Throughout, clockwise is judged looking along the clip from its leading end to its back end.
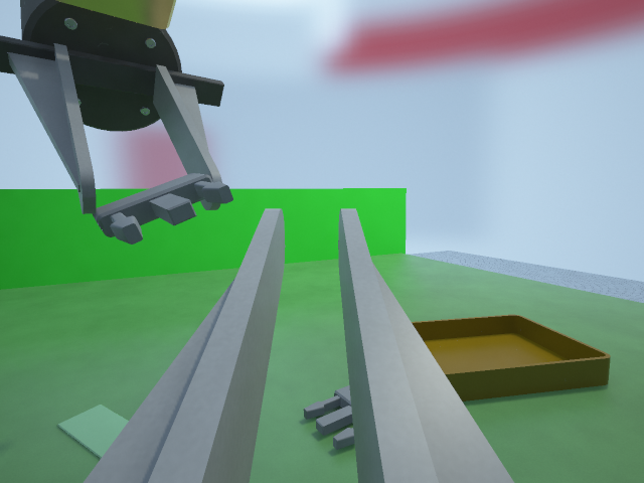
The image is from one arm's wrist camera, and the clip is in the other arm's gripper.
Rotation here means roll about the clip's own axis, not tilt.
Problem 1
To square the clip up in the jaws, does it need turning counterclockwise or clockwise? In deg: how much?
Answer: clockwise, 22°

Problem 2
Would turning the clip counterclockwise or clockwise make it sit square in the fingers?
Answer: clockwise
